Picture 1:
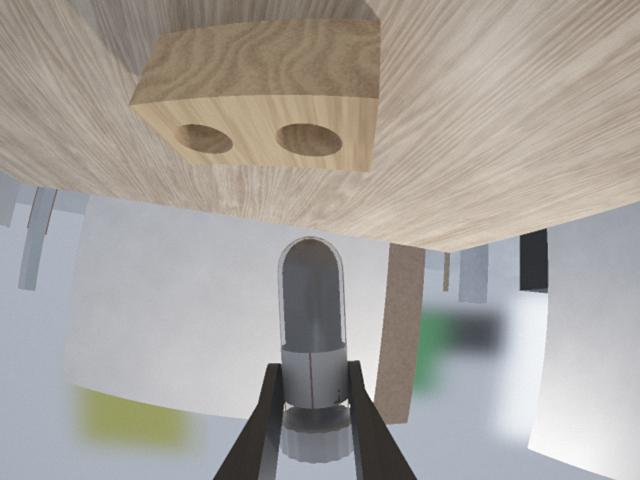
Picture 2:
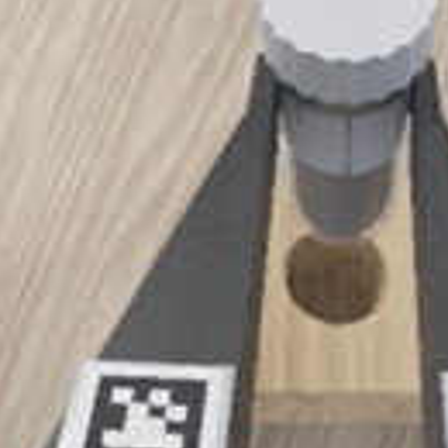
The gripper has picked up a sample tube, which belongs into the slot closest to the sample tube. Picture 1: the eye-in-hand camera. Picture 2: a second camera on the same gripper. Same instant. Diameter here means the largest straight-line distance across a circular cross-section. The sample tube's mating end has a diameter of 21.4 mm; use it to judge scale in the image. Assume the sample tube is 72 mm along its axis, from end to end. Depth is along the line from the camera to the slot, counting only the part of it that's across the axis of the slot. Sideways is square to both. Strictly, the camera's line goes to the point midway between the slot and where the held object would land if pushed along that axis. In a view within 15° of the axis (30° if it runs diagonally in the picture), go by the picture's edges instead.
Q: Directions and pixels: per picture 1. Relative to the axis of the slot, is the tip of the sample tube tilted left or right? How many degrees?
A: left, 9°

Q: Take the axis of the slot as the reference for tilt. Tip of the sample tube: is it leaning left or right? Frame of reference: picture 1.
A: Left.

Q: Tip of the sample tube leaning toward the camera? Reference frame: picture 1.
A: Yes

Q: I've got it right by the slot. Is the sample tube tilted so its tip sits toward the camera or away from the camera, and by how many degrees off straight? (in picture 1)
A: Tip toward the camera, 4°

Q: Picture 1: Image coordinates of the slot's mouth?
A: x=308, y=141

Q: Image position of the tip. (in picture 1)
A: x=309, y=236

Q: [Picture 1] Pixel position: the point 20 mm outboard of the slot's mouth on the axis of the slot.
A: x=301, y=193

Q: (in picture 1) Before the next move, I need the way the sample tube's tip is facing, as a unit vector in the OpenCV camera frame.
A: [-0.04, -0.99, 0.12]

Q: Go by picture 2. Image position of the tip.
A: x=341, y=215

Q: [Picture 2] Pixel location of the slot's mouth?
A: x=336, y=274

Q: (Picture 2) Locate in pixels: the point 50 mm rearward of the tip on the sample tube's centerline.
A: x=345, y=72

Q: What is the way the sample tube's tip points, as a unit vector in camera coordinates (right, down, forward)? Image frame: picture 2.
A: [-0.04, 0.55, 0.83]

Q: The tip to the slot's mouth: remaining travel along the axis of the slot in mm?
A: 35 mm

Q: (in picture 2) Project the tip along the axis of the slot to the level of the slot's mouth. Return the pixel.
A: x=317, y=272

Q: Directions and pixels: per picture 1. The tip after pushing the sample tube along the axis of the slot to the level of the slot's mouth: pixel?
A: x=320, y=142

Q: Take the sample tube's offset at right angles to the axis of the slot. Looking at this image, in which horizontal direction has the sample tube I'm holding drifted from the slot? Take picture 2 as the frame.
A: To the left.

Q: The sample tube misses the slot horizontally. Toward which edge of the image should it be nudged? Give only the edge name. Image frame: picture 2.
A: right
